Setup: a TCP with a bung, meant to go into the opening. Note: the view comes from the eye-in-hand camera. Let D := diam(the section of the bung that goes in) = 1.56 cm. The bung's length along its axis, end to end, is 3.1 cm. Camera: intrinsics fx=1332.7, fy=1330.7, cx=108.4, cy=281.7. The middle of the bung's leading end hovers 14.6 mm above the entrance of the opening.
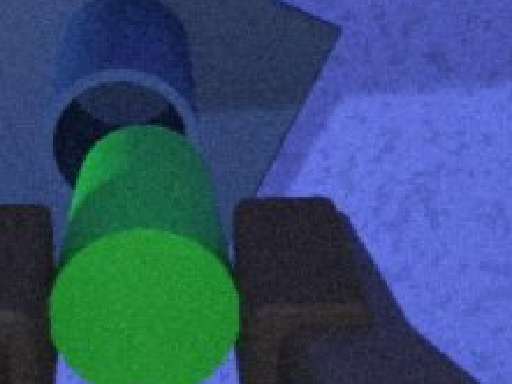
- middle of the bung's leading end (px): (144, 187)
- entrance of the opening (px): (120, 146)
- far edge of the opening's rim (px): (118, 208)
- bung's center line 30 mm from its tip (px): (144, 314)
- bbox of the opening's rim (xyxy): [52, 81, 188, 208]
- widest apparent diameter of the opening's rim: 135 px
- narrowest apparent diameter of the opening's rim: 127 px
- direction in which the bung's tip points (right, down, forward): [0.02, -0.43, 0.90]
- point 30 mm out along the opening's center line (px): (115, 251)
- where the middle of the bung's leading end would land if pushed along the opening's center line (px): (144, 141)

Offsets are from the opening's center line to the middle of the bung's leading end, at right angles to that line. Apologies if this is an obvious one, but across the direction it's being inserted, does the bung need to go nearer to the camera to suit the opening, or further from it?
further
